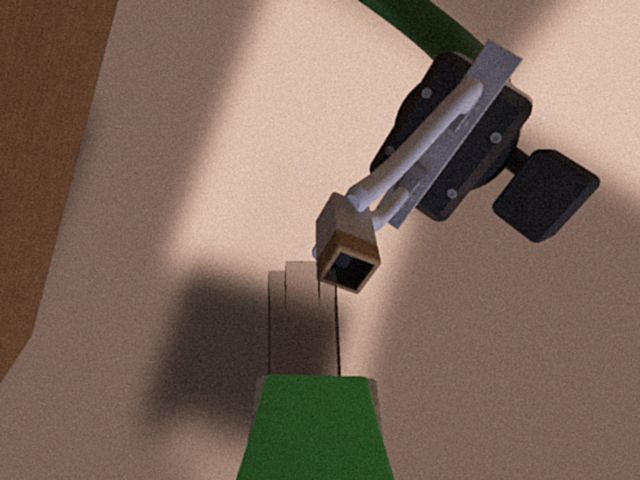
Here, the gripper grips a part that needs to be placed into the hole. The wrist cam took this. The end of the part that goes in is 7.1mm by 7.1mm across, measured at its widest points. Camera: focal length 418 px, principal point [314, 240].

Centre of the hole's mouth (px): [348, 272]
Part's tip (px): [301, 273]
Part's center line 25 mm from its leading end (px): [304, 362]
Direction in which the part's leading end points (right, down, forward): [-0.04, -0.54, 0.84]

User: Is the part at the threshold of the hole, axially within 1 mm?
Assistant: Yes
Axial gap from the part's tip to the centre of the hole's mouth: 1 mm
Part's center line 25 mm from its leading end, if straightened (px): [299, 368]
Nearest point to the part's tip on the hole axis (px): [348, 274]
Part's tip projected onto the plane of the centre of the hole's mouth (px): [301, 270]

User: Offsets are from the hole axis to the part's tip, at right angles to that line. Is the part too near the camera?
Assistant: Yes

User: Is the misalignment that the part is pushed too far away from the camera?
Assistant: No

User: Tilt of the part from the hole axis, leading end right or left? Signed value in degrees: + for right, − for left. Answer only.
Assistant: -1.9

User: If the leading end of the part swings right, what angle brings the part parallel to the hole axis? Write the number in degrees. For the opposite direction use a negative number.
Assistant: +1.9

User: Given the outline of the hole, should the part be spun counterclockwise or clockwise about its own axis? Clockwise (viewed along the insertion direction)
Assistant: Clockwise

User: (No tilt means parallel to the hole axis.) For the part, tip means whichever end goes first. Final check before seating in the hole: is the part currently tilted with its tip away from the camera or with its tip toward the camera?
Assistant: It is tilted with its tip 3.7° away from the camera.

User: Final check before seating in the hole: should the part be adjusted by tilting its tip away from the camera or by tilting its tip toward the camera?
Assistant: It should be adjusted by tilting its tip 3.7° toward the camera.

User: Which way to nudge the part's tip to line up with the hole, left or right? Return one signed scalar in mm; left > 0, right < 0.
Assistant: -10

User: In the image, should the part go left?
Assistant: No
